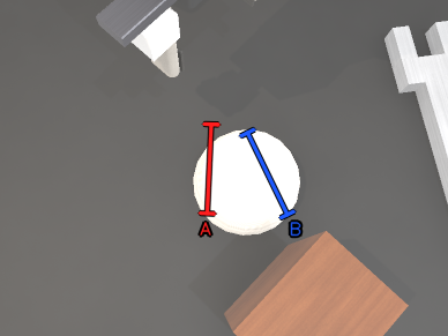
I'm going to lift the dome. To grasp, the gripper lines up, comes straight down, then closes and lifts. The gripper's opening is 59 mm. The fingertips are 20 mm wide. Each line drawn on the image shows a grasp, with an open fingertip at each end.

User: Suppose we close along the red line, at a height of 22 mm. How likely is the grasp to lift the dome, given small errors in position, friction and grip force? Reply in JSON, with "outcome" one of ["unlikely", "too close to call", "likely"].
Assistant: {"outcome": "unlikely"}
